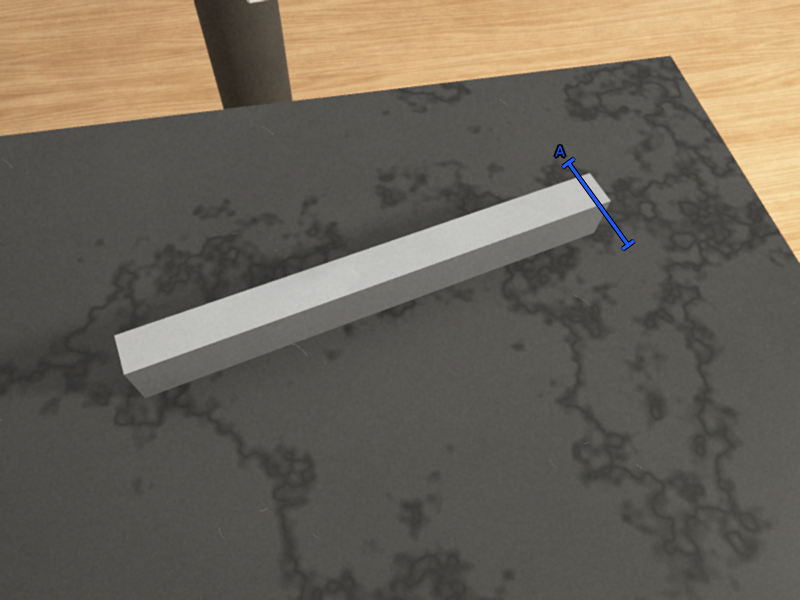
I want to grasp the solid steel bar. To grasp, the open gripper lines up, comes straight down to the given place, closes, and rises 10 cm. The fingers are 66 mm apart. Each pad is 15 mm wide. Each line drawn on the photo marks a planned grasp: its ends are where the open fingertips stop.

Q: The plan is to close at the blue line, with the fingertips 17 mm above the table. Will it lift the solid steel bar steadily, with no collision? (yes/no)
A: no
